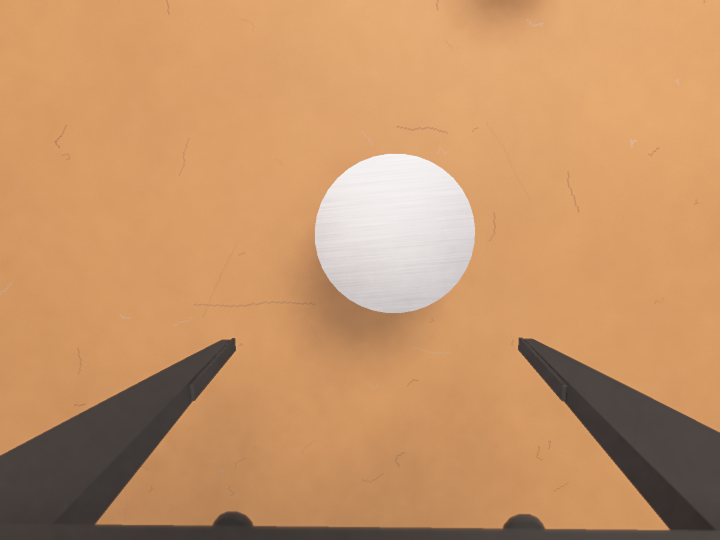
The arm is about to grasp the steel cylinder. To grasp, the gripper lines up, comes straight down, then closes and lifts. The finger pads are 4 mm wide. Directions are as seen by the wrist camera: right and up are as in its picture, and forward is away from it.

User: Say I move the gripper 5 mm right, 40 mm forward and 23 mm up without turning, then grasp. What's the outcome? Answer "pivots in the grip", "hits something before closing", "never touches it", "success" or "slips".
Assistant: slips

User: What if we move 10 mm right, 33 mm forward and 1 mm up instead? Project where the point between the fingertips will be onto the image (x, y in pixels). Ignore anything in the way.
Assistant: [397, 327]

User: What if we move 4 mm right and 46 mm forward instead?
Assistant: [380, 326]

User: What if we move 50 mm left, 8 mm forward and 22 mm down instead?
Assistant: [228, 404]

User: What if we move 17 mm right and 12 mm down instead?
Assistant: [426, 379]

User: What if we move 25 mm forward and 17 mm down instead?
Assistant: [373, 377]

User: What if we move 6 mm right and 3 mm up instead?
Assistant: [393, 333]
